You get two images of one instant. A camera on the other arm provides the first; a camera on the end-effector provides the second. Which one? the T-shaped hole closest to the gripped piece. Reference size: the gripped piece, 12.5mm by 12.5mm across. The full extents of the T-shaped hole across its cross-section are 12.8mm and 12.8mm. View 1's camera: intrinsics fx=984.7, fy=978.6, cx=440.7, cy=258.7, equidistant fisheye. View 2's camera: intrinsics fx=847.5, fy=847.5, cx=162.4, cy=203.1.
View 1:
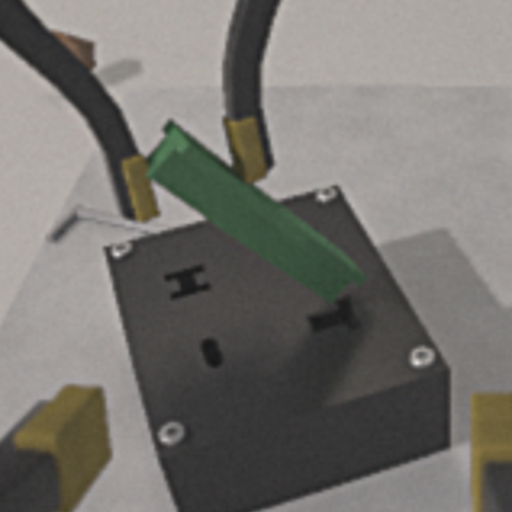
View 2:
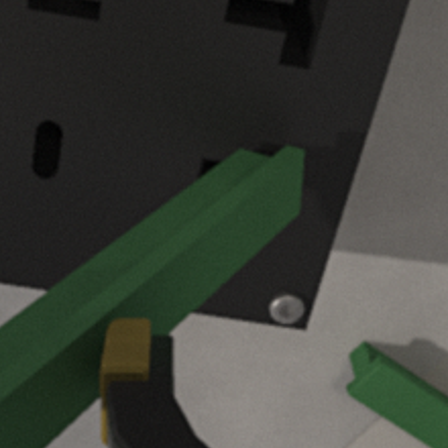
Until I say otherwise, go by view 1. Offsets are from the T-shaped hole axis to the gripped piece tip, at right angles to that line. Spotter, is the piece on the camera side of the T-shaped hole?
No
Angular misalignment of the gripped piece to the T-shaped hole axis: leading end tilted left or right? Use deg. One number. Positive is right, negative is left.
30
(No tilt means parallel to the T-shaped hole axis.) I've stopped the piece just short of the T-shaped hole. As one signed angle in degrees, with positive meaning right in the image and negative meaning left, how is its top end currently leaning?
-30°
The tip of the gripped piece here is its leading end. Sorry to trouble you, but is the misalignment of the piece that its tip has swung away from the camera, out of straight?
Yes
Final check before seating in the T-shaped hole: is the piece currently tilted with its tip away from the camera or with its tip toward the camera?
It is tilted with its tip 18° away from the camera.
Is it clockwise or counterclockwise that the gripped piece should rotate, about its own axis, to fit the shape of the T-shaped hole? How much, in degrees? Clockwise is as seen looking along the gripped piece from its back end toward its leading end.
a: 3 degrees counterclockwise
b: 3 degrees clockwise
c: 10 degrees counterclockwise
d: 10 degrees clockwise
d
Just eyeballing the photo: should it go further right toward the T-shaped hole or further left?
It should go further left.
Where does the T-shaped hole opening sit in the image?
(333, 317)
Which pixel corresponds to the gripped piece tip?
(341, 282)
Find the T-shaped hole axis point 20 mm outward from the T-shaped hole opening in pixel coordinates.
(327, 262)
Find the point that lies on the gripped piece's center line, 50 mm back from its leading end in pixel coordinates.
(230, 202)
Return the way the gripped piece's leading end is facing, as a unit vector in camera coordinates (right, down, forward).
[0.46, 0.41, 0.79]
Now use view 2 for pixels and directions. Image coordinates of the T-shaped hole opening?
(234, 181)
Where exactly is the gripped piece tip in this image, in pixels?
(271, 171)
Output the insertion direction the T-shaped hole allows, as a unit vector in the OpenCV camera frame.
[0.02, -0.48, 0.88]
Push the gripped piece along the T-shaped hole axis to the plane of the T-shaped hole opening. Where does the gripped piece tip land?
(267, 156)
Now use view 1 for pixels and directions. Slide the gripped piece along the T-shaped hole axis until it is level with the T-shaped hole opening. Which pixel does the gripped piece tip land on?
(342, 298)
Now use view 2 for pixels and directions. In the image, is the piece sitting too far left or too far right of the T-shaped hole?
Right
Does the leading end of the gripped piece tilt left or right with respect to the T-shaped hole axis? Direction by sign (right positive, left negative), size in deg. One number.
34
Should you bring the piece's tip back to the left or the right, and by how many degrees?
The left, 34°
